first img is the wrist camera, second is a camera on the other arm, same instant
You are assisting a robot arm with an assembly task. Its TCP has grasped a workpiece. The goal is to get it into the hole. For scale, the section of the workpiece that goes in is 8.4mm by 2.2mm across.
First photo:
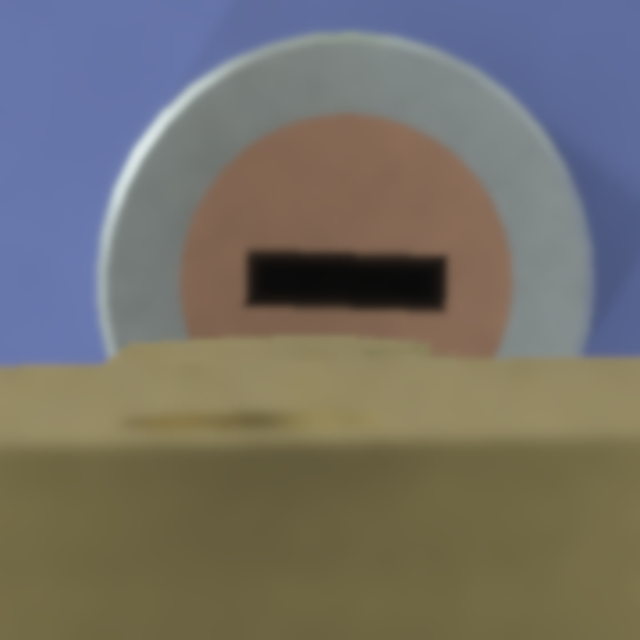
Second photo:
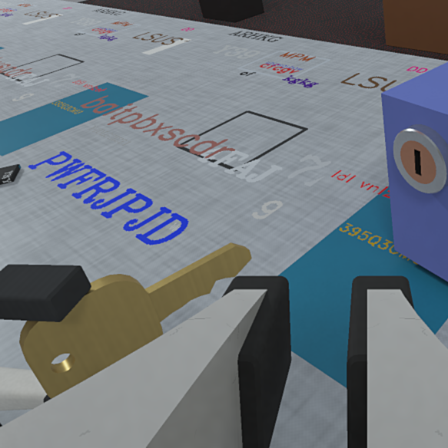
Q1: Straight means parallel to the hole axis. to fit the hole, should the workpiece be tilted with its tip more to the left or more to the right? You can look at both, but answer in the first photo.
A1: left
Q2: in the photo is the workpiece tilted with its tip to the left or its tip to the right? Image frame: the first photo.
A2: right
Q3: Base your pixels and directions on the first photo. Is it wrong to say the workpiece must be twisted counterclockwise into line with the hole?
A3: Yes
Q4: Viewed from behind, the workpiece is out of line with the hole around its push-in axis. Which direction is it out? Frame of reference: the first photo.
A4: Counterclockwise
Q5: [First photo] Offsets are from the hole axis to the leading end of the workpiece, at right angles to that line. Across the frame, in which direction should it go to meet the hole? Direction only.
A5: right
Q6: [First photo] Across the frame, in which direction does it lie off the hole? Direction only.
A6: left
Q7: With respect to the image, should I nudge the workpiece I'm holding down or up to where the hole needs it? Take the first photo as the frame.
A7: up
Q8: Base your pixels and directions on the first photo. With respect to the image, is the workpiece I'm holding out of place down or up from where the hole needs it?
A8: down
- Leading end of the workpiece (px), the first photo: [295, 377]
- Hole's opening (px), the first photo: [346, 280]
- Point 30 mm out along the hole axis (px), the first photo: [368, 306]
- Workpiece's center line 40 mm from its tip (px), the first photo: [254, 520]
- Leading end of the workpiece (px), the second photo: [248, 252]
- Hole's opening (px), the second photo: [417, 162]
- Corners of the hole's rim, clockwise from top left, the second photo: [414, 148], [420, 151], [421, 176], [415, 173]
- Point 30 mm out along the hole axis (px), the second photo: [343, 208]
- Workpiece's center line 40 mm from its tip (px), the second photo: [68, 354]
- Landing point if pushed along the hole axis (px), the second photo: [415, 153]
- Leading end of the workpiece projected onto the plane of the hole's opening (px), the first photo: [281, 301]
